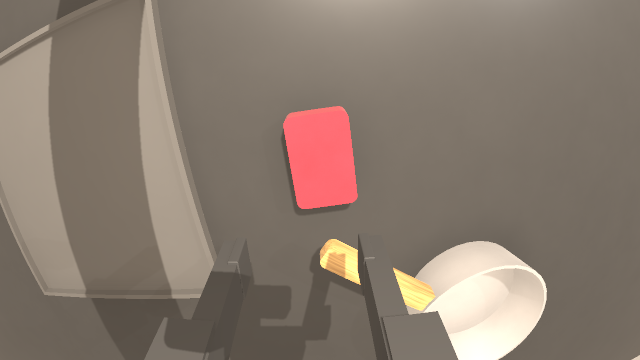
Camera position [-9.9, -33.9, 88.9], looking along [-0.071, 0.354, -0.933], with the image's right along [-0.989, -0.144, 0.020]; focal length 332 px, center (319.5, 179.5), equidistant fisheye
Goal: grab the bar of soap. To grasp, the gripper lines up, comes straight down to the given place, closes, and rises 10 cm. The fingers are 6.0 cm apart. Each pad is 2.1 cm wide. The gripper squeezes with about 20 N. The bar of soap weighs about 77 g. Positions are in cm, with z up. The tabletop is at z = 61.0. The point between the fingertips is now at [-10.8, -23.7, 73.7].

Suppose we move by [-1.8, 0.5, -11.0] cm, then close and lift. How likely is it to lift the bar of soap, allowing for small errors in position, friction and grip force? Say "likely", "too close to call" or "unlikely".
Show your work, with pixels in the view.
Open fingertips: [291, 190] and [361, 187]
Their height above the table: 1.8 cm
Way in: clear.
The fingers overlap it by 0.6 cm from their tips.
Width at the pads: 5.2 cm
Once gripped, the pads press on it head-on.
Weight: about 77 g
Center of mass: [321, 157], 2.7 cm horizontally from the middle of where it's gripped
The pads can hold that.
Answer: likely
